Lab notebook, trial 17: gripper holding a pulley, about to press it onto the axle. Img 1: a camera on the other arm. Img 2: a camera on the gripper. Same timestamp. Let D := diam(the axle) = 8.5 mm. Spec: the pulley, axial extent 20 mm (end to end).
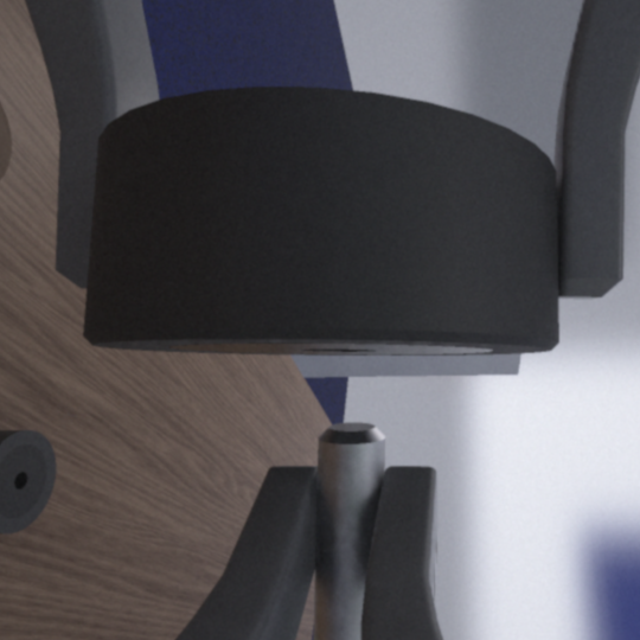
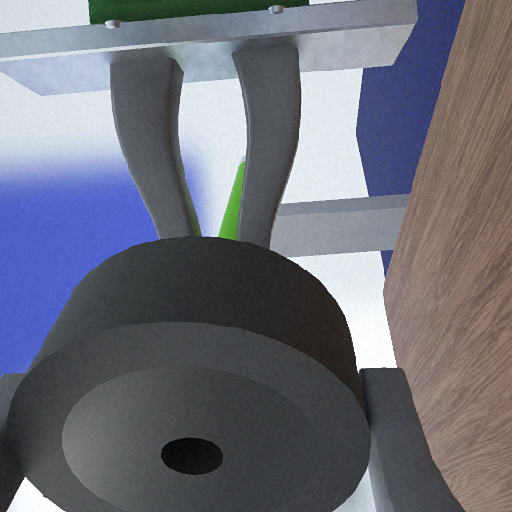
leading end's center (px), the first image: (339, 350)
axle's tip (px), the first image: (352, 426)
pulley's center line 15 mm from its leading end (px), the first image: (342, 225)
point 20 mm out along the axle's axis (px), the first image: (356, 270)
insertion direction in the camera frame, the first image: [-0.02, 1.00, -0.02]
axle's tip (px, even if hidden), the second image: (217, 347)
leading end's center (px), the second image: (208, 355)
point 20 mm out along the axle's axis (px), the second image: (201, 425)
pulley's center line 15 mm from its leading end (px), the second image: (196, 428)
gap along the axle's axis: 10.1 mm
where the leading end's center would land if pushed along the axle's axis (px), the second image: (215, 320)
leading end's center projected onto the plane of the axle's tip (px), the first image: (336, 437)
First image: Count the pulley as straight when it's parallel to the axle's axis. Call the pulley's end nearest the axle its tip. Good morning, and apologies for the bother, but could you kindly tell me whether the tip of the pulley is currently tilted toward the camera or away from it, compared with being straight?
Toward
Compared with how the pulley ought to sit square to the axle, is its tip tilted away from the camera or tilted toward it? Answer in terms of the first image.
Toward it
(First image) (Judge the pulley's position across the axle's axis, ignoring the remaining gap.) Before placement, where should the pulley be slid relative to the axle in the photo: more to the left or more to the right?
It should be slid more to the right.
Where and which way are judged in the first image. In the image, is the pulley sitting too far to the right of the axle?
No
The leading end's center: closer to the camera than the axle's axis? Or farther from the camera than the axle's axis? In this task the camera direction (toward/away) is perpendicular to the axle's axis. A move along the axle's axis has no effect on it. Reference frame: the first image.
closer
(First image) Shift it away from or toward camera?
Away
